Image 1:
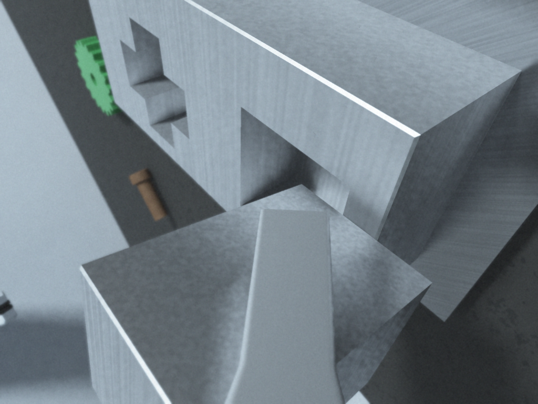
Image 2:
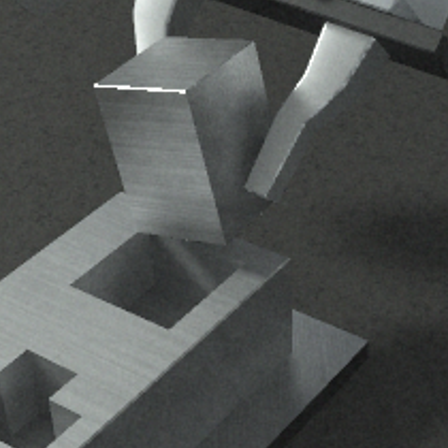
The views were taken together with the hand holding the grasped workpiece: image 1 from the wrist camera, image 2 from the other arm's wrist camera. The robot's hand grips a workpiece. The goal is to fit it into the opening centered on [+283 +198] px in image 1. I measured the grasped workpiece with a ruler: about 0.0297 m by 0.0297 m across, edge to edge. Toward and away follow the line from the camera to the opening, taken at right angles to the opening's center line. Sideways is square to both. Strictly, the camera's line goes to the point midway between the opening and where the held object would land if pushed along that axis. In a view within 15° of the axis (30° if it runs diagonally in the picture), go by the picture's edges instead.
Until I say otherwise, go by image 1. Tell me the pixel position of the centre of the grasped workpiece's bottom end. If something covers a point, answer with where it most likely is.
(336, 283)
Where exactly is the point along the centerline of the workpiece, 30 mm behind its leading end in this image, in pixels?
(213, 362)
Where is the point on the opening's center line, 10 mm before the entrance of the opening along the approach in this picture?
(250, 218)
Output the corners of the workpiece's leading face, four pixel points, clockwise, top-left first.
(302, 183), (433, 281), (369, 381), (272, 284)
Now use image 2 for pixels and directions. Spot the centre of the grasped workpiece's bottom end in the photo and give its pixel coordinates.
(213, 211)
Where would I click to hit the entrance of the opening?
(158, 274)
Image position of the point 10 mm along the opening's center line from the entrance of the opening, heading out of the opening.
(155, 243)
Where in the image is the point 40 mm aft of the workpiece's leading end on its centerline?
(176, 73)
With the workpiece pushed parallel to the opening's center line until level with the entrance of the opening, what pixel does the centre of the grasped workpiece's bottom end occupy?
(214, 231)
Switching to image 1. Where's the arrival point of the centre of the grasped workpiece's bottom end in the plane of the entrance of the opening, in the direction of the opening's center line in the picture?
(357, 266)
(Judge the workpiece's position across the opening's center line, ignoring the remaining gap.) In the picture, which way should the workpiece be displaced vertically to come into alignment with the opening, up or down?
Up
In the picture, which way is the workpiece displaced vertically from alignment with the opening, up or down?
Down
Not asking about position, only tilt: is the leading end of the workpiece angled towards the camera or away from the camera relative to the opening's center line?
Away
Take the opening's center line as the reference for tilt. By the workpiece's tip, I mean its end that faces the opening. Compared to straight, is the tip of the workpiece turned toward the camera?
No
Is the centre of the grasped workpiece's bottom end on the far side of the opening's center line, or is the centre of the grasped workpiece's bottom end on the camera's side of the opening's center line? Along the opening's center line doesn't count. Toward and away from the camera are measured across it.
Camera's side
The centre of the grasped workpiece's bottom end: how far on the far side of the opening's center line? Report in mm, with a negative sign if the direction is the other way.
-9
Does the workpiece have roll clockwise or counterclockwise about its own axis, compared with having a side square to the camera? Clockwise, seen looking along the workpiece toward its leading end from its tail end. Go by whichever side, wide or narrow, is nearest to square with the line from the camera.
Counterclockwise
